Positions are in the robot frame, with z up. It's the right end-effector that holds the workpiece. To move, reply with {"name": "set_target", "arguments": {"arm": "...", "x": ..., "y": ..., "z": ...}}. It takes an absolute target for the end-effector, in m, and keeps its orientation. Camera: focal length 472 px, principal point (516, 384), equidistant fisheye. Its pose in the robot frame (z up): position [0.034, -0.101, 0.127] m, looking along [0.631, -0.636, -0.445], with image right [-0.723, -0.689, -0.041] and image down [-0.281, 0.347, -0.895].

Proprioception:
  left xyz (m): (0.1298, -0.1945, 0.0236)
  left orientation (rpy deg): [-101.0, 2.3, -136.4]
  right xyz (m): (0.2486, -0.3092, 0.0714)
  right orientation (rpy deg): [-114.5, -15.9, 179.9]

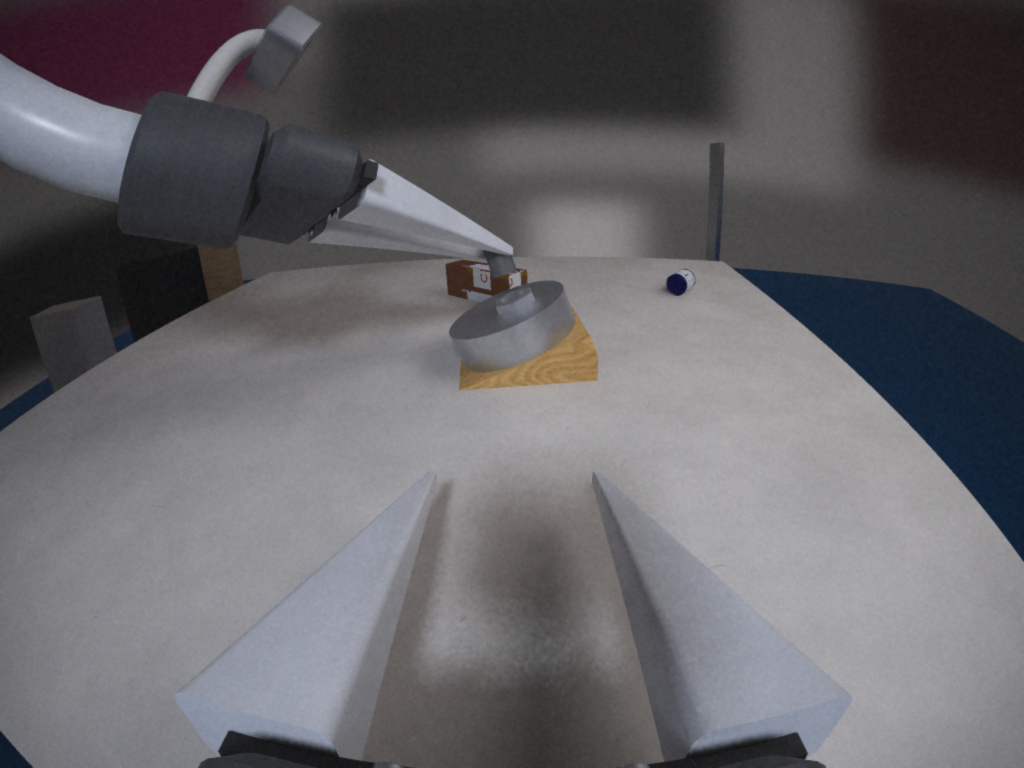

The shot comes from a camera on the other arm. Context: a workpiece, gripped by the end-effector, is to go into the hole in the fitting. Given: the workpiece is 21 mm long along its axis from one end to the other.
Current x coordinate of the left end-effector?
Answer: 0.1298
